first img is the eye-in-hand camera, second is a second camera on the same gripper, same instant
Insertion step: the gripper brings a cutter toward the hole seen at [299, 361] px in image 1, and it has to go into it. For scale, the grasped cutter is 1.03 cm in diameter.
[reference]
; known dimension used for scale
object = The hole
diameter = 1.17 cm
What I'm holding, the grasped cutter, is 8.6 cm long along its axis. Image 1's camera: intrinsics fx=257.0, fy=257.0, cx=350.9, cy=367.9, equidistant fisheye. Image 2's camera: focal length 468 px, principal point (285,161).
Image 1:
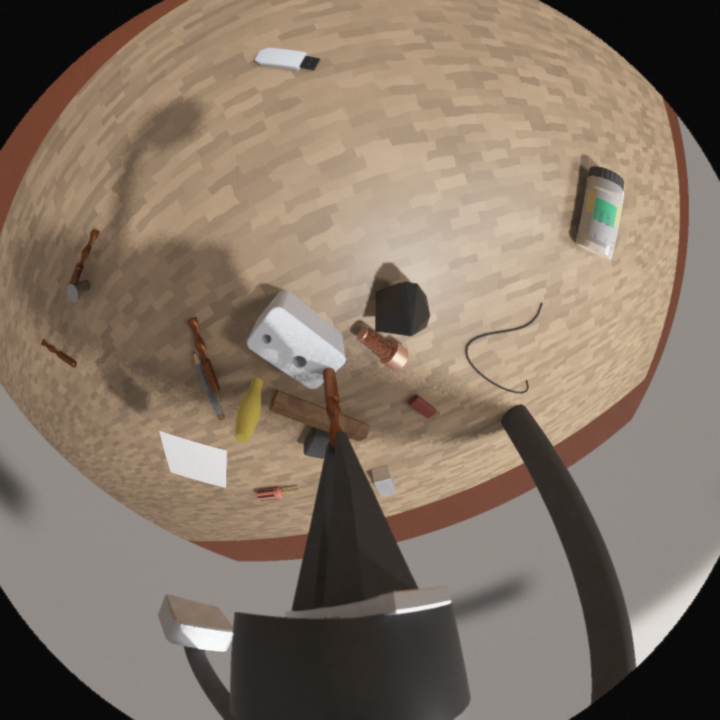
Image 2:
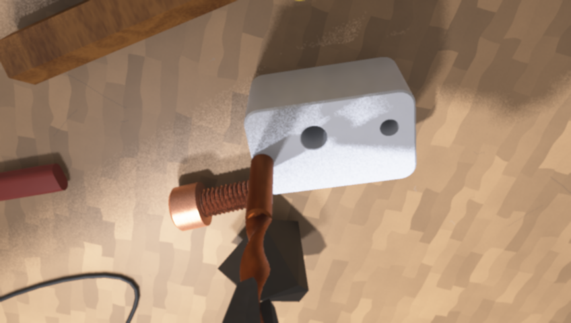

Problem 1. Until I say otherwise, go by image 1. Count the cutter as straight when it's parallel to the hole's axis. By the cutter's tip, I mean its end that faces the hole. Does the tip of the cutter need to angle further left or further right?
Further right
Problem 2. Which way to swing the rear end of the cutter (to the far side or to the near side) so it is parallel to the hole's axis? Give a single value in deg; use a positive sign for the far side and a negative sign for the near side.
3
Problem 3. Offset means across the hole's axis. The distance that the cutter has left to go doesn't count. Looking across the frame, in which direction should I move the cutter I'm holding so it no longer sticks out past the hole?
To the left.
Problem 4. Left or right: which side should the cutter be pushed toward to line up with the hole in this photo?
left
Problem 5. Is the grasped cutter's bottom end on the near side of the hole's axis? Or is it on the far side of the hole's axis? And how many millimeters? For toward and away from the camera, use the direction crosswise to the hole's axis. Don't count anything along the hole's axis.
far side, 8.7 mm
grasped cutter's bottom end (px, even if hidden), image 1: (328,371)
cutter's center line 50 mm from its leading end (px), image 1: (334,413)
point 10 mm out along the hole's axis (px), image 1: (298,369)
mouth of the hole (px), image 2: (314,138)
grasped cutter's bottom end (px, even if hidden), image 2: (262,161)
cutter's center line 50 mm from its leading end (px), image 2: (256,241)
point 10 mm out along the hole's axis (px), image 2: (315,149)
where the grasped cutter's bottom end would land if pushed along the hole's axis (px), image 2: (262,161)
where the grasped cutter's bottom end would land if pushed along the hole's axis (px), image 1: (328,371)
